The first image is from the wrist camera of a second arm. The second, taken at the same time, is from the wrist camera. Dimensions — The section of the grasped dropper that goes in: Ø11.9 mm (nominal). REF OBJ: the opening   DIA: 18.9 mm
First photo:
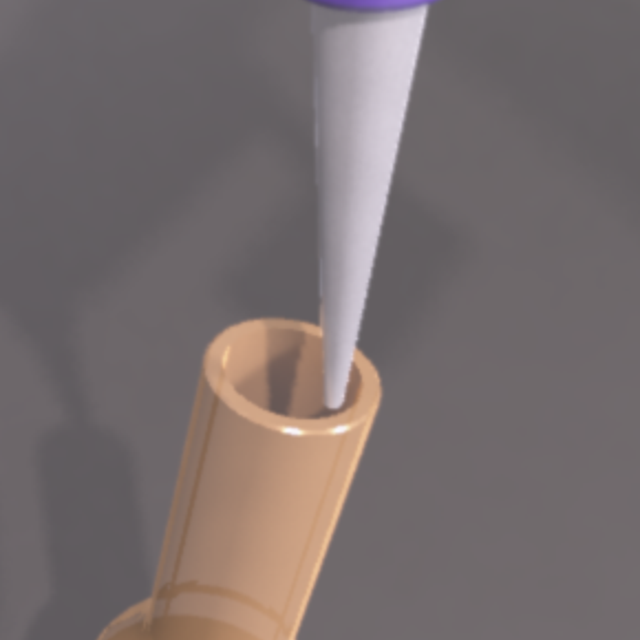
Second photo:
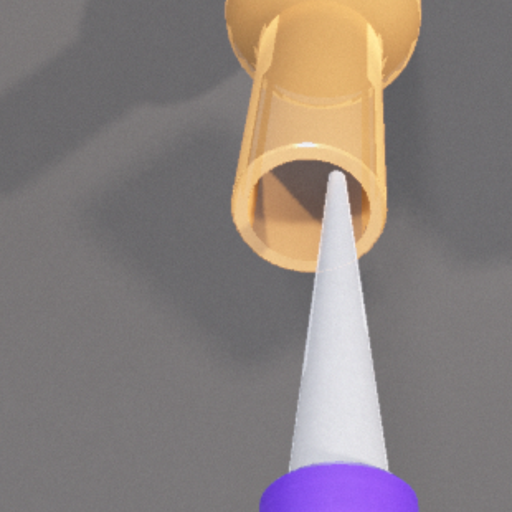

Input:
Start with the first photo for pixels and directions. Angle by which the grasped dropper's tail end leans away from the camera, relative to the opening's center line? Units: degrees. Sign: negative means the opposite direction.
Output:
1

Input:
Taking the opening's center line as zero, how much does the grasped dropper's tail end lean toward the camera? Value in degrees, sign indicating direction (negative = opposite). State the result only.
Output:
-1

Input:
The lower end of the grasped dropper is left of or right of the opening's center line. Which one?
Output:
right

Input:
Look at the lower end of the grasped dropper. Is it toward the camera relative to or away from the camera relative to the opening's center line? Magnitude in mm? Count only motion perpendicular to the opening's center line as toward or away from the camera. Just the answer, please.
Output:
toward, 5.8 mm

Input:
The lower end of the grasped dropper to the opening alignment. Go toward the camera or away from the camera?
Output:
away

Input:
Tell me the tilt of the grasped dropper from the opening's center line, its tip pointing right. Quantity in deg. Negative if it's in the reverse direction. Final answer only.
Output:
10

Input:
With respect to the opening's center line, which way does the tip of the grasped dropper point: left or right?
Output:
right
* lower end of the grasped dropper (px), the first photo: (332, 402)
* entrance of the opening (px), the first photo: (292, 372)
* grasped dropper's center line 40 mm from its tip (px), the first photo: (359, 107)
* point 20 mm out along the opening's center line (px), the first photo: (329, 246)
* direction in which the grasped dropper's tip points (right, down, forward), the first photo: [0.06, 0.74, 0.67]
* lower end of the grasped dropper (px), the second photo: (336, 176)
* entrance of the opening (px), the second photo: (308, 211)
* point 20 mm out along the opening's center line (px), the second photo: (302, 293)
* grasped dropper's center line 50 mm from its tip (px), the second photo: (338, 474)
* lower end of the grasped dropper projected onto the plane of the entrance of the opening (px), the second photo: (337, 171)
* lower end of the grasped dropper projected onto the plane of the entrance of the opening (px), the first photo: (330, 411)
